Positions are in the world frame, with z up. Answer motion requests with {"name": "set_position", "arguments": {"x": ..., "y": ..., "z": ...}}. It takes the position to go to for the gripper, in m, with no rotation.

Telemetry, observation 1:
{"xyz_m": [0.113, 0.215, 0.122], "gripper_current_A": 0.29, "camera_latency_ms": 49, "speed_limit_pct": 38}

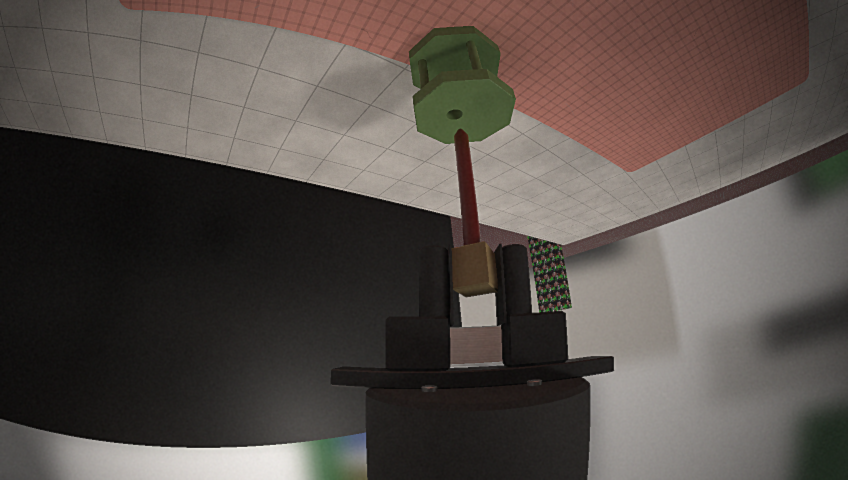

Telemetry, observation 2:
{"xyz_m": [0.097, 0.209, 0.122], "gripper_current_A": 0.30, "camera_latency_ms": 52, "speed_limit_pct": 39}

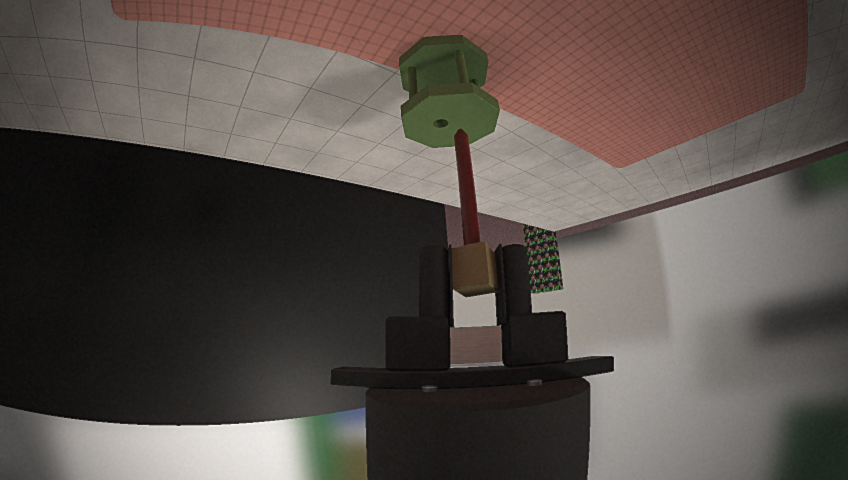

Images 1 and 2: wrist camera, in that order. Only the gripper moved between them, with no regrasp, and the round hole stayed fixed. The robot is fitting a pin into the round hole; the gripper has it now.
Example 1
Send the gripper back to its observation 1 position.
{"name": "set_position", "arguments": {"x": 0.113, "y": 0.215, "z": 0.122}}
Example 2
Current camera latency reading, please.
52 ms
